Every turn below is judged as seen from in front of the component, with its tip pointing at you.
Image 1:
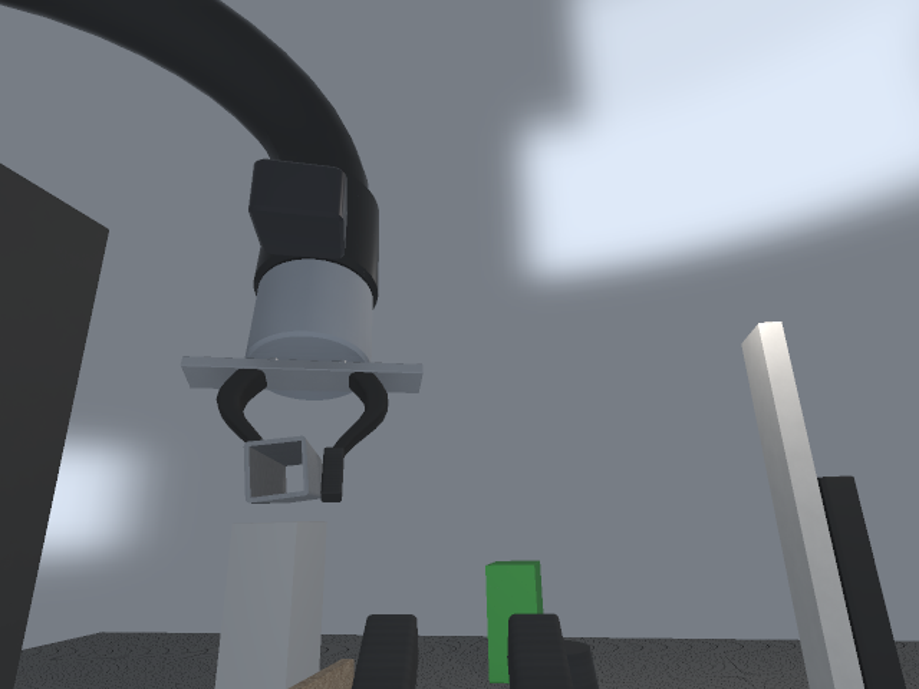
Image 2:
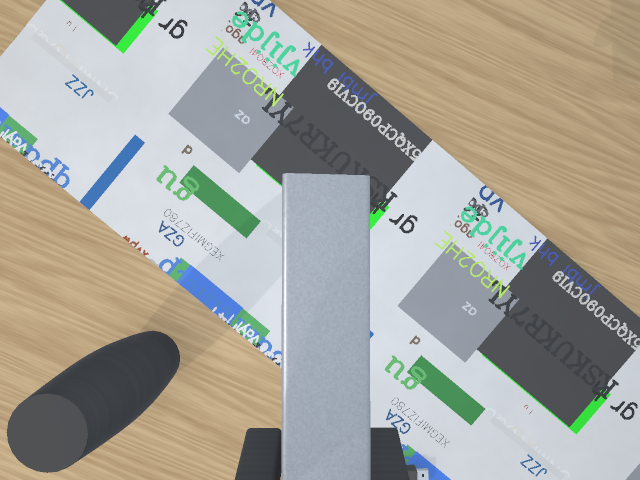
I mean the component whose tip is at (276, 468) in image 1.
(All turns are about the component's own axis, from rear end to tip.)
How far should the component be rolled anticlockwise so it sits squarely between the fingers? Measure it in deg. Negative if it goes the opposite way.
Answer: -7

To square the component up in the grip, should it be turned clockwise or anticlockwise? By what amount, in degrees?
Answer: 7° clockwise

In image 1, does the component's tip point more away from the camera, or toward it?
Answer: toward
